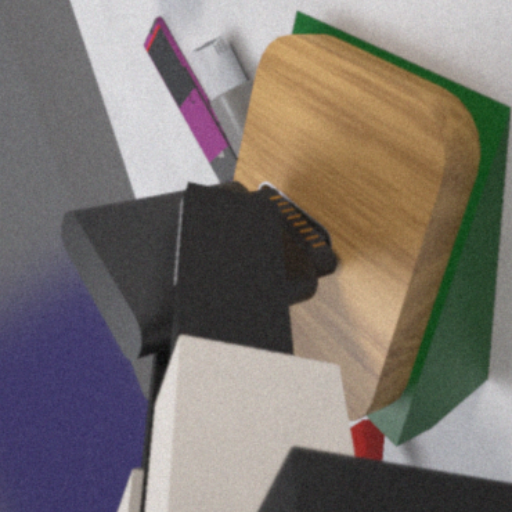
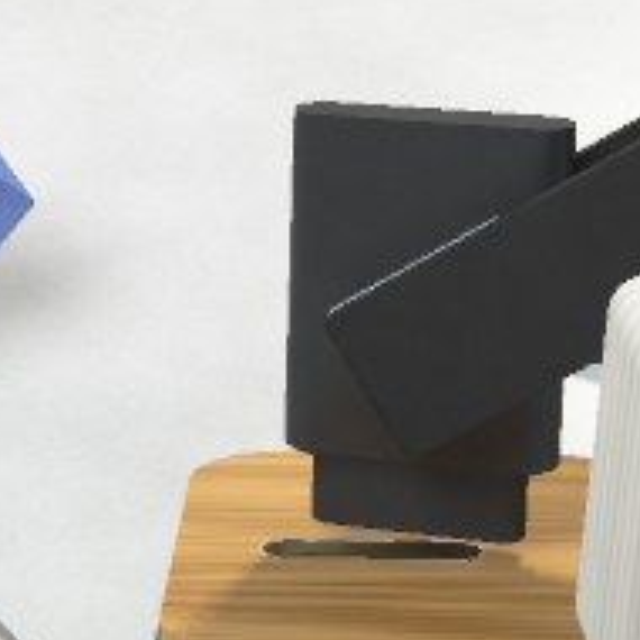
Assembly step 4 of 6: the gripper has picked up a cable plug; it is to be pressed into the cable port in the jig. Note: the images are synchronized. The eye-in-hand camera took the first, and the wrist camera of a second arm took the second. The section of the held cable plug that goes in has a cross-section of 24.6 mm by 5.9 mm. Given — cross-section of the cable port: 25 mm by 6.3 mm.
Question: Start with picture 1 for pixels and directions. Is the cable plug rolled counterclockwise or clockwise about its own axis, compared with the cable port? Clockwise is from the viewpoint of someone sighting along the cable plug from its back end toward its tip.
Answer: Clockwise
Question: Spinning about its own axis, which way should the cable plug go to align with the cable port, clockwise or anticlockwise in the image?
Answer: It should go anticlockwise.
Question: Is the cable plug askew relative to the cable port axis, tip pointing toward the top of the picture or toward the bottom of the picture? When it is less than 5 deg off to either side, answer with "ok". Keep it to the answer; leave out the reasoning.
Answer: ok
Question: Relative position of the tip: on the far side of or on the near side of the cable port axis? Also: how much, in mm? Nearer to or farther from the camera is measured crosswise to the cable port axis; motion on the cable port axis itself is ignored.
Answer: 4.7 mm to the near side
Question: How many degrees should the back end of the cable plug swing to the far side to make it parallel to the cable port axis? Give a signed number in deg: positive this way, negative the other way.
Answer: 2
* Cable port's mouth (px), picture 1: [292, 217]
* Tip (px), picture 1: [299, 228]
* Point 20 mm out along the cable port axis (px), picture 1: [219, 233]
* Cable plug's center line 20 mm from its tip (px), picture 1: [226, 247]
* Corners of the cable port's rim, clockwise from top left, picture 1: [262, 179], [332, 235], [326, 261], [257, 202]
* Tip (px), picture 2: [417, 526]
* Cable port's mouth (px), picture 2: [370, 549]
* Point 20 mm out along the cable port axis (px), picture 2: [369, 381]
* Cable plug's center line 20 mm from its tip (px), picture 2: [424, 357]
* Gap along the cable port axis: 2.6 mm
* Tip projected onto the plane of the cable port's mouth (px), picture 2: [417, 547]
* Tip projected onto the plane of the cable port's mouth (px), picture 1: [308, 226]
